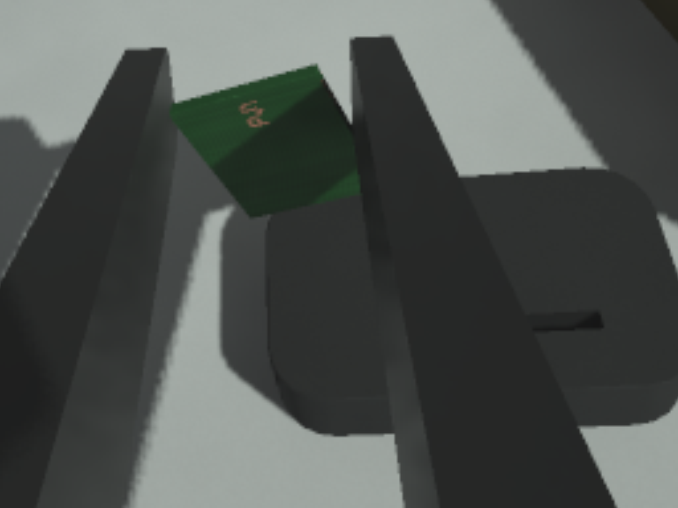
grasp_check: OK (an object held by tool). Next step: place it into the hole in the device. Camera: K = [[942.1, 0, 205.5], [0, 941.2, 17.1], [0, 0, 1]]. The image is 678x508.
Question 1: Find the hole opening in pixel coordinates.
x=522, y=323

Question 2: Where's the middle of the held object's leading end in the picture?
x=315, y=199

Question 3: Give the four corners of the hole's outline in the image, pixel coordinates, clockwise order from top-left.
x=443, y=318, x=599, y=310, x=604, y=328, x=446, y=336

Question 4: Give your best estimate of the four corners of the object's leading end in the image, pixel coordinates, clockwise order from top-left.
x=250, y=208, x=383, y=178, x=384, y=189, x=251, y=219

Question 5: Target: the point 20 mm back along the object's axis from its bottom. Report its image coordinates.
x=270, y=134

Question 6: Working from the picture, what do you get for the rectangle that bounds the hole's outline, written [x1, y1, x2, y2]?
[443, 310, 604, 336]

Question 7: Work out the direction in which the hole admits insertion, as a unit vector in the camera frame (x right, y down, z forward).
[0.18, 0.69, 0.70]

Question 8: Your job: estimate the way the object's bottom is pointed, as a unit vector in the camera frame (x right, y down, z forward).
[0.43, 0.63, 0.64]

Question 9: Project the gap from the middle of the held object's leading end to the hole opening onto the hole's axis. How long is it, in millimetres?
16.4 mm

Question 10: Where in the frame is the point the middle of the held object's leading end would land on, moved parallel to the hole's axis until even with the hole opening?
x=324, y=249

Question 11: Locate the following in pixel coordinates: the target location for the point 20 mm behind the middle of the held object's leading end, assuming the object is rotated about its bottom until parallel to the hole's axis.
x=303, y=127

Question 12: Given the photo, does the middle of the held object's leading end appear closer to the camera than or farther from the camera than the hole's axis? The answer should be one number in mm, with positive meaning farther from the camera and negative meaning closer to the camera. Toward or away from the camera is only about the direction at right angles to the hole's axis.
13.4

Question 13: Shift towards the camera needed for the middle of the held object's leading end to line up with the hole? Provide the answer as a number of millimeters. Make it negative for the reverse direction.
13.4

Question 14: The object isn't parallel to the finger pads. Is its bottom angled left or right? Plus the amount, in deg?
19 degrees right

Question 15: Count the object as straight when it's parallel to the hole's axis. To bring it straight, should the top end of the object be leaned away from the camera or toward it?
Lean it 2 degrees away from the camera.

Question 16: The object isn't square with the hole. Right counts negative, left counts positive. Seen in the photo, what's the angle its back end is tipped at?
15°

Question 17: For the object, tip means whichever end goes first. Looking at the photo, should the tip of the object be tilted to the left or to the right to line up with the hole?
To the left.

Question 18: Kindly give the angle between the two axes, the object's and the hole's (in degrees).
15
